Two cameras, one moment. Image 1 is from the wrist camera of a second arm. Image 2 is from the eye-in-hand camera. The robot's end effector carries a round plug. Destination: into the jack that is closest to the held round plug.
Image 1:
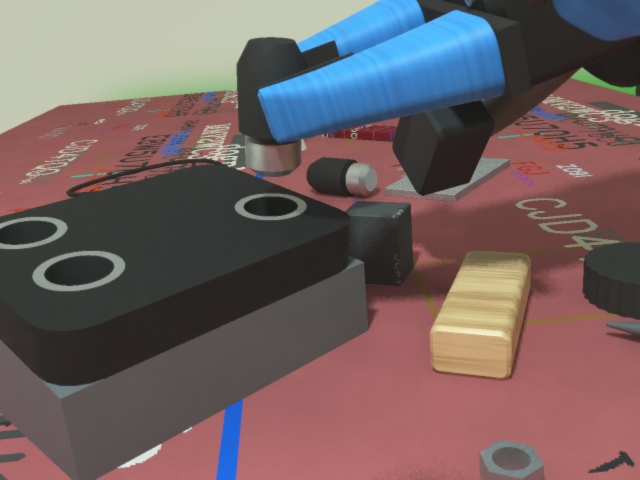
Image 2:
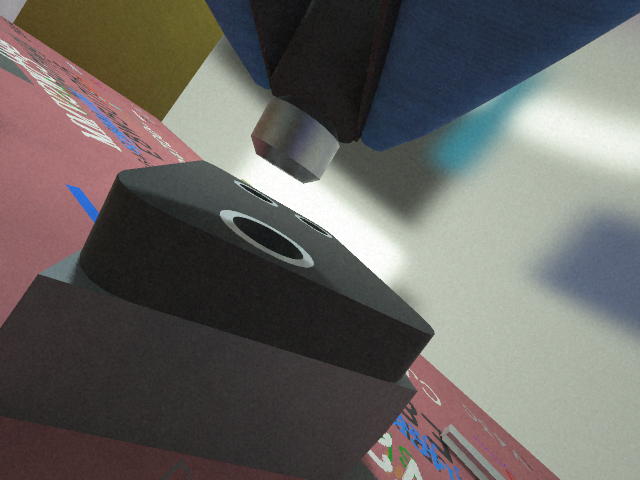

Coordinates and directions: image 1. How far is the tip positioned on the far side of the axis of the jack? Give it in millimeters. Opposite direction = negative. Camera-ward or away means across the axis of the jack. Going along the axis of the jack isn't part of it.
-6.0
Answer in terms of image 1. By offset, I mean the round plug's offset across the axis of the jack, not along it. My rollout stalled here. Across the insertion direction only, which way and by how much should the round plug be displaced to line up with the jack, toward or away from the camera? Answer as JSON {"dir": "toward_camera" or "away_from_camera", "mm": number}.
{"dir": "away_from_camera", "mm": 6.0}
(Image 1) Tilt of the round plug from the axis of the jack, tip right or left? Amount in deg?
0°
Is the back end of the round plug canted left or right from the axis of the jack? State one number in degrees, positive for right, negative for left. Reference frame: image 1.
0
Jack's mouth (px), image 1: (270, 206)
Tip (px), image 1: (273, 170)
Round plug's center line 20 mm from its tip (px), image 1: (272, 110)
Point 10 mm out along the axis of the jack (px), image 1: (270, 178)
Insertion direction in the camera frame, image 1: [-0.01, 0.91, 0.41]
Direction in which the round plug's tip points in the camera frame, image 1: [-0.01, 0.91, 0.41]
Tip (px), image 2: (280, 169)
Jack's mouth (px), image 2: (269, 237)
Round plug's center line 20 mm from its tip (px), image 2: (325, 90)
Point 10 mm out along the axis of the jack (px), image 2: (291, 201)
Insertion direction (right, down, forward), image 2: [-0.52, 0.84, 0.14]
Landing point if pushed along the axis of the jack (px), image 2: (249, 223)
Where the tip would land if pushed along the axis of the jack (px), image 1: (274, 212)
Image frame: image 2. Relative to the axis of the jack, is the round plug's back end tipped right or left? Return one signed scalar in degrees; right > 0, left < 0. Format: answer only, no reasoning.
0
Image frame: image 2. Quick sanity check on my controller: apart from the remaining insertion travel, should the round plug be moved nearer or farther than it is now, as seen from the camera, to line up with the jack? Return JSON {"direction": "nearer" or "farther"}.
{"direction": "nearer"}
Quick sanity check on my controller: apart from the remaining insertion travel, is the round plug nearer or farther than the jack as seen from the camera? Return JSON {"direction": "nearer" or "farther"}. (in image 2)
{"direction": "farther"}
